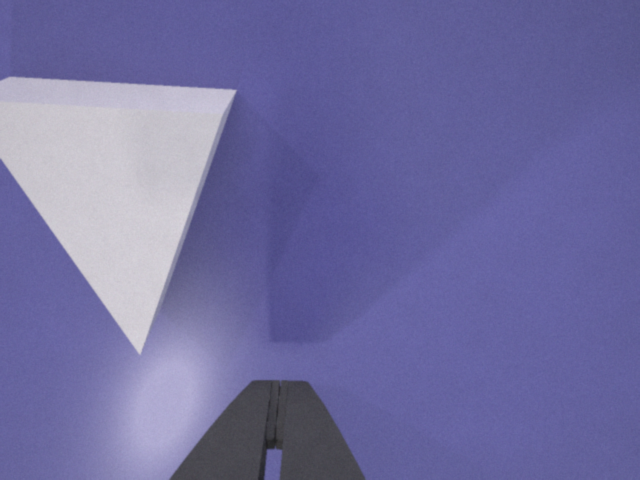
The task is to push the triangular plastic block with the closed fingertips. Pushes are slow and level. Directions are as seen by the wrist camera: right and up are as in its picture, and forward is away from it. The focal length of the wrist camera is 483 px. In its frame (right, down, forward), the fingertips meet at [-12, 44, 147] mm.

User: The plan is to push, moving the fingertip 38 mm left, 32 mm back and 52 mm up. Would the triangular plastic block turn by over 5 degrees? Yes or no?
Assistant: Yes
